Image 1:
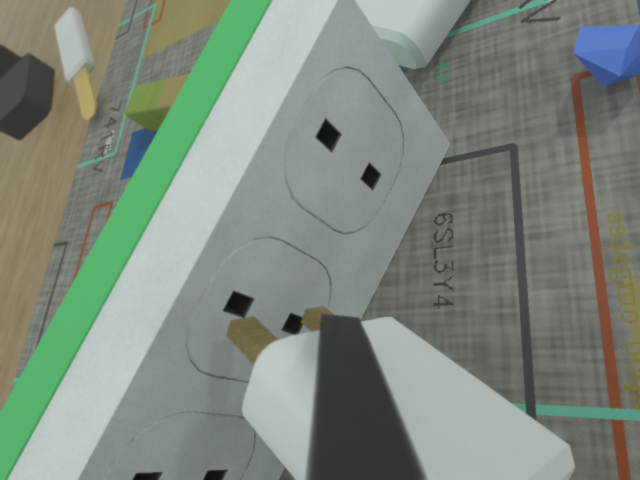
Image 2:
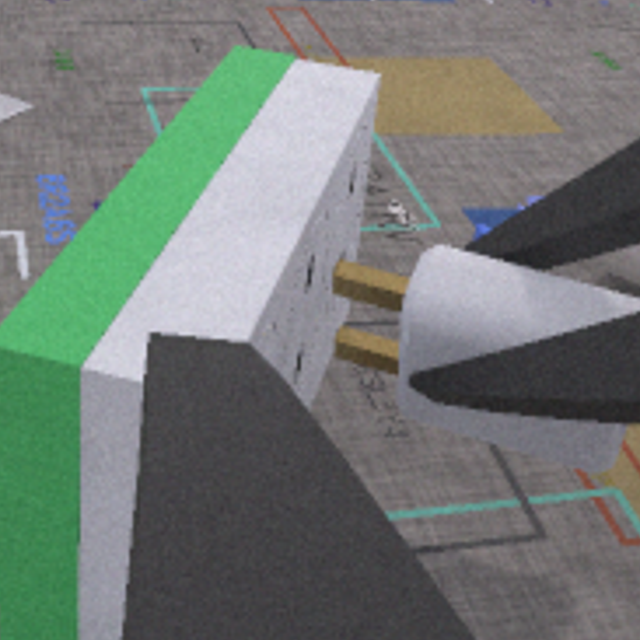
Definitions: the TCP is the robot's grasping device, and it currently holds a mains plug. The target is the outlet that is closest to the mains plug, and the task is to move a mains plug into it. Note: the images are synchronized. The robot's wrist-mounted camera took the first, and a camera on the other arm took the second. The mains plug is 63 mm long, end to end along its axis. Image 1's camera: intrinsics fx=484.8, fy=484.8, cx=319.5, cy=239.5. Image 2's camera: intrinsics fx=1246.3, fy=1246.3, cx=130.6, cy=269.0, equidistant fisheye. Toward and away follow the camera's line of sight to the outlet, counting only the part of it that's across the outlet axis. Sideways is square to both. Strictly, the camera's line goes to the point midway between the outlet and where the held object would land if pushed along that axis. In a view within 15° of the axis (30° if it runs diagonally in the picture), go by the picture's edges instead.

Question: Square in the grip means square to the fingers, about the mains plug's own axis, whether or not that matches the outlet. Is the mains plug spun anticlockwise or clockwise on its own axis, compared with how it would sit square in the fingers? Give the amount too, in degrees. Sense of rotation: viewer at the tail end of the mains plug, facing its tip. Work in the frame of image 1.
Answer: Clockwise, 9°
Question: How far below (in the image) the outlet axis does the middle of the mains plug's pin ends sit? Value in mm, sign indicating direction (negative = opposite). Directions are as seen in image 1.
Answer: -1
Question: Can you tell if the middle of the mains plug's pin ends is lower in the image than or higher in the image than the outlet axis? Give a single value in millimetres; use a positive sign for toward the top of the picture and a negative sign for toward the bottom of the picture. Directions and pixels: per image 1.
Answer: +1
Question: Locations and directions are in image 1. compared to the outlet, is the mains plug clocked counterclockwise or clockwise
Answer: counterclockwise
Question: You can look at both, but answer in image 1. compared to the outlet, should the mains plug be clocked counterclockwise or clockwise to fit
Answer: clockwise
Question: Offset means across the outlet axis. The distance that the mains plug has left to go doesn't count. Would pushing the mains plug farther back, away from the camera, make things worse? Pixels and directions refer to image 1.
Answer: No
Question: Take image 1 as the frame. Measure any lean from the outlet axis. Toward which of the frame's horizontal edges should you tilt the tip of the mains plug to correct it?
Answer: Toward the bottom edge
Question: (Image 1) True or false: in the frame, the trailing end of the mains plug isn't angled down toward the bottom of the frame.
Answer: False
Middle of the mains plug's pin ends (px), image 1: (277, 318)
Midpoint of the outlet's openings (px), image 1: (268, 315)
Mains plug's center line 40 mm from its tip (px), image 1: (405, 434)
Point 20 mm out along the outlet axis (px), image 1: (325, 352)
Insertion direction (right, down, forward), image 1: [-0.71, -0.32, 0.63]
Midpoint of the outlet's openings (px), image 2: (304, 320)
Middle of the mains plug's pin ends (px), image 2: (335, 309)
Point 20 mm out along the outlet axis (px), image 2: (399, 340)
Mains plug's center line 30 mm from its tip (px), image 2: (477, 350)
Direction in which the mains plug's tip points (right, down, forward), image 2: [-0.89, -0.26, 0.38]
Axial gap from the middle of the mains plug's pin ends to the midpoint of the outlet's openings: 6 mm
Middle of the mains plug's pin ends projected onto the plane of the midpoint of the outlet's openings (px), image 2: (307, 303)
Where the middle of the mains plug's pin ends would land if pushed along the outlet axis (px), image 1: (261, 308)
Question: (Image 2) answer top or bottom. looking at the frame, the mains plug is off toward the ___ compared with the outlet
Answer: top
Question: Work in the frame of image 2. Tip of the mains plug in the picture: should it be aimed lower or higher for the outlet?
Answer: lower
